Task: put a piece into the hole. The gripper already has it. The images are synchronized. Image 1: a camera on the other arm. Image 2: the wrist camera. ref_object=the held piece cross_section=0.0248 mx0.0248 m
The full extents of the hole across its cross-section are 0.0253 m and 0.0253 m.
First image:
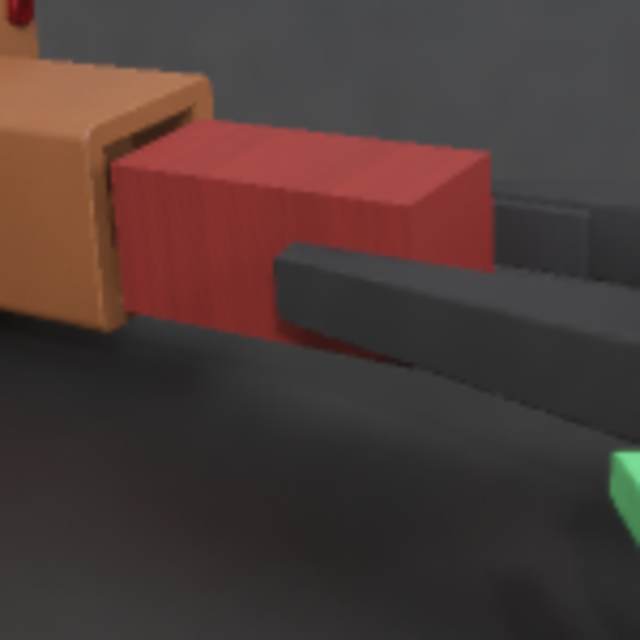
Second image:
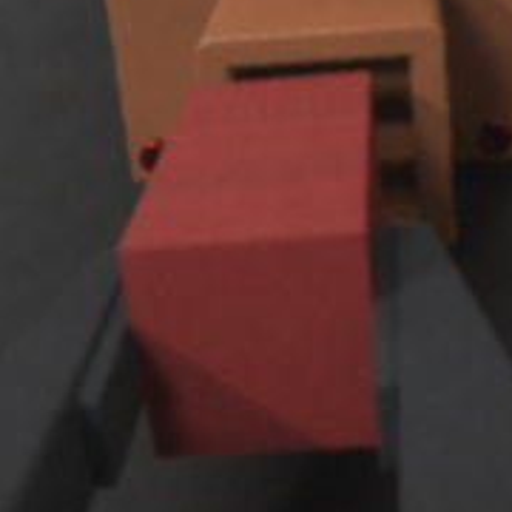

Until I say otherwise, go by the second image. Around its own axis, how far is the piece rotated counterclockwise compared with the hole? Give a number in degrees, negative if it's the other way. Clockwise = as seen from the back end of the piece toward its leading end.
1
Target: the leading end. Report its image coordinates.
[289, 161]
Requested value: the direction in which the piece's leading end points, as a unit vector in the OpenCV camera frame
[0.05, -0.38, 0.92]
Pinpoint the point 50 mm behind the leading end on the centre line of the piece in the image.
[257, 340]
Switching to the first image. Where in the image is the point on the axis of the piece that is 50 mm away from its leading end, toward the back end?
[441, 257]
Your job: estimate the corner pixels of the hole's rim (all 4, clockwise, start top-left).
[106, 150], [197, 108], [207, 249], [120, 298]
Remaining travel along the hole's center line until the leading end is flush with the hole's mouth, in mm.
4.6 mm
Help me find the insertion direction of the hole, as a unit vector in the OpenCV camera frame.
[-0.78, -0.13, 0.61]
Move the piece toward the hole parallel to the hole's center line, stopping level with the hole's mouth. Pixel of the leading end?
[140, 209]
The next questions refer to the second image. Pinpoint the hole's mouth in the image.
[328, 149]
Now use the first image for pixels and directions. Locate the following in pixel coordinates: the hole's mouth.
[159, 202]
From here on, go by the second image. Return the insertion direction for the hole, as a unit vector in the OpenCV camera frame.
[0.05, -0.38, 0.92]
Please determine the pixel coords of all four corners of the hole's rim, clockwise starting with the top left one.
[231, 72], [410, 59], [420, 223], [250, 233]
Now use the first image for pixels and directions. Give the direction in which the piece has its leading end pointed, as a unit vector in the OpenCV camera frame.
[-0.78, -0.13, 0.61]
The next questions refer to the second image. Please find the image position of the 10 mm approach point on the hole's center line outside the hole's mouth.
[325, 176]
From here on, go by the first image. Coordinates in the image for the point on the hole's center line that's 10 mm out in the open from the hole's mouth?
[209, 209]
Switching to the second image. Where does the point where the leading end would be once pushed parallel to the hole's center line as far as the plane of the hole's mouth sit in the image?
[292, 149]
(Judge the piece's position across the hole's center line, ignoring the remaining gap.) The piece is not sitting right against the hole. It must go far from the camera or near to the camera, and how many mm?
Near to the camera, by 0.8 mm.
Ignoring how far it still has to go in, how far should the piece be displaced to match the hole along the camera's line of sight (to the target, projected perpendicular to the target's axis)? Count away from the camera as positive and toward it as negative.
-0.8 mm
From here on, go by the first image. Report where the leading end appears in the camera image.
[163, 213]
